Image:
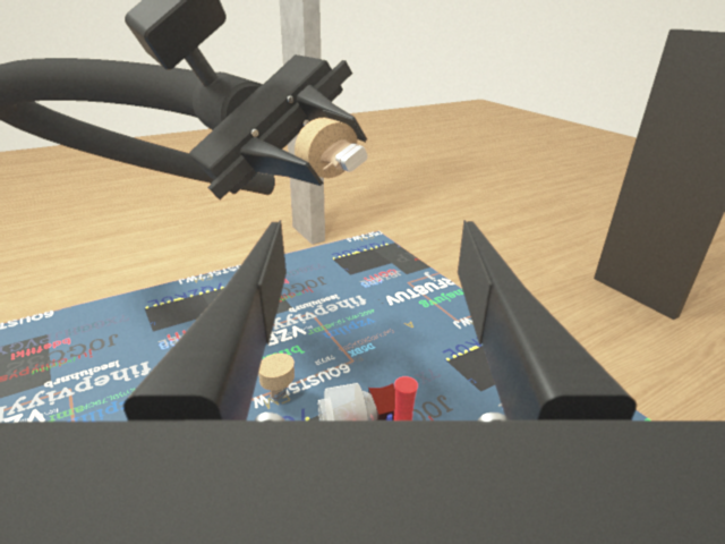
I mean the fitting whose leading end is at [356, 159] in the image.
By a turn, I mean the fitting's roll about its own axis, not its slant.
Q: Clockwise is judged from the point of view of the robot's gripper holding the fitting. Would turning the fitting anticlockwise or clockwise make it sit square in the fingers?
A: Clockwise
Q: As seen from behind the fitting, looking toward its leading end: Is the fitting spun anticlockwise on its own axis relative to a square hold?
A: Yes
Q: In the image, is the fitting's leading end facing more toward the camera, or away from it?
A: Toward
